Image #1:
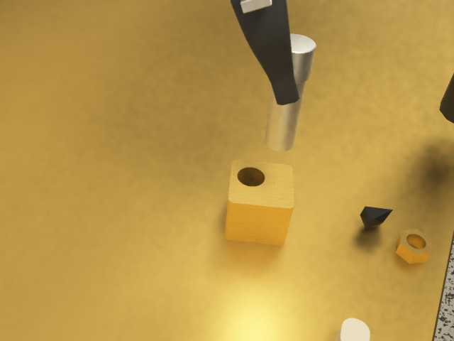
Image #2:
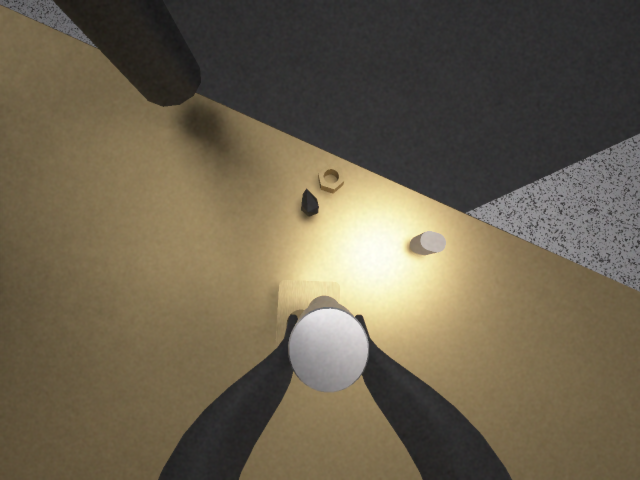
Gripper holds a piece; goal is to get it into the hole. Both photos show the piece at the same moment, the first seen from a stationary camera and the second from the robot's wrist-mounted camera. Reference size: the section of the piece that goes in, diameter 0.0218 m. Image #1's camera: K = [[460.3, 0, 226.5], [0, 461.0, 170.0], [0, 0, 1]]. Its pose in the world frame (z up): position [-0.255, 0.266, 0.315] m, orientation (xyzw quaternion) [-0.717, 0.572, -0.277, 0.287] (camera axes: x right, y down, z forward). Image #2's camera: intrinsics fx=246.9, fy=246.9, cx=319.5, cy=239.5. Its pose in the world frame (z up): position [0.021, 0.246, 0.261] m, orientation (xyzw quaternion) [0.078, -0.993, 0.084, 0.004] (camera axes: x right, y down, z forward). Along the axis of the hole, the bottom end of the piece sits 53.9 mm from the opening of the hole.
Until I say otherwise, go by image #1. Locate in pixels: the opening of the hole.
[251, 176]

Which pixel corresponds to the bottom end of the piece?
[279, 142]

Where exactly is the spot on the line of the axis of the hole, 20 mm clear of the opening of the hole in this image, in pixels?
[253, 159]

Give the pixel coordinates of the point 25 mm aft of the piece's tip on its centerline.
[283, 114]

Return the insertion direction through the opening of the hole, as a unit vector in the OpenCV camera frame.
[-0.07, 0.73, 0.68]

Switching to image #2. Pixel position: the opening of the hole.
[300, 324]

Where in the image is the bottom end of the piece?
[324, 313]

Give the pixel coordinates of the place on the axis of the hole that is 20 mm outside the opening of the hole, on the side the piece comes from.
[299, 328]

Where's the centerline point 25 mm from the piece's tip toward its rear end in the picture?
[325, 319]

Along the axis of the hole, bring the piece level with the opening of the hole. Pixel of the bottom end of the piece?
[321, 305]

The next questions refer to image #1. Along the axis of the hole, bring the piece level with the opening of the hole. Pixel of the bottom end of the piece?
[269, 192]

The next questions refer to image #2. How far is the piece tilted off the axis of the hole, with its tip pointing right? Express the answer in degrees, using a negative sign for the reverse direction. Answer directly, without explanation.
1

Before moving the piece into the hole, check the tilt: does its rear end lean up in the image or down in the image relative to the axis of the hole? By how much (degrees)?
1° down

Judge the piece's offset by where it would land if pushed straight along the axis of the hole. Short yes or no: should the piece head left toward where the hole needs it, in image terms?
Yes

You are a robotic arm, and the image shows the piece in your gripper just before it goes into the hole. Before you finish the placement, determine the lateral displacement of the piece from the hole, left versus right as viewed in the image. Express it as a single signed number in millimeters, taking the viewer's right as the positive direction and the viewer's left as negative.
+17 mm

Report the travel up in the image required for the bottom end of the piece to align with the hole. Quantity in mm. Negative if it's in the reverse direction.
-15

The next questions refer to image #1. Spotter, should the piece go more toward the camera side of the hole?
No

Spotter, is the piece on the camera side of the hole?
Yes
